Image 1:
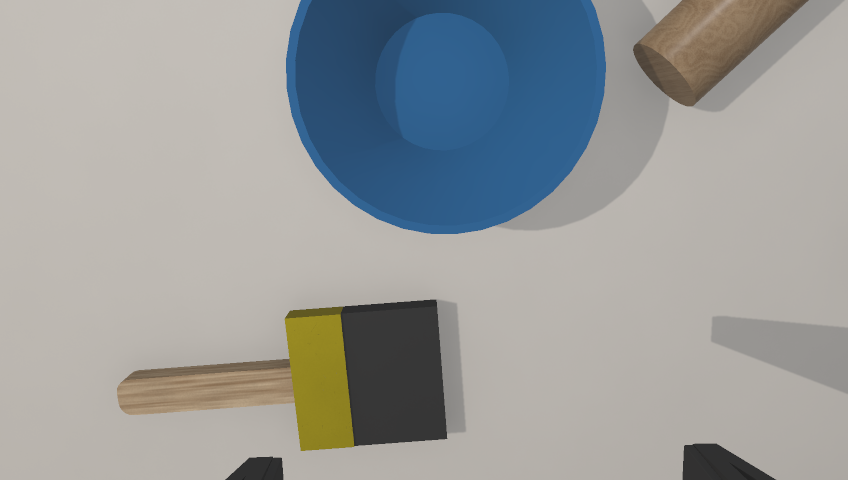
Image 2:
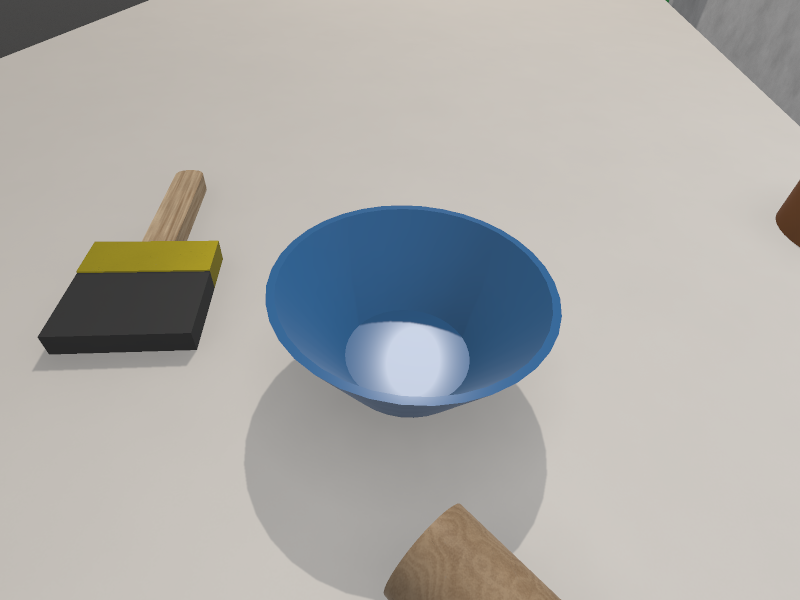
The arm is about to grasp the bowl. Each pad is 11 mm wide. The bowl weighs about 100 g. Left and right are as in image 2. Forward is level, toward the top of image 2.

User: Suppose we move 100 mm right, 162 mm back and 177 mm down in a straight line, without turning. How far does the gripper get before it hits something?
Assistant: About 230 mm
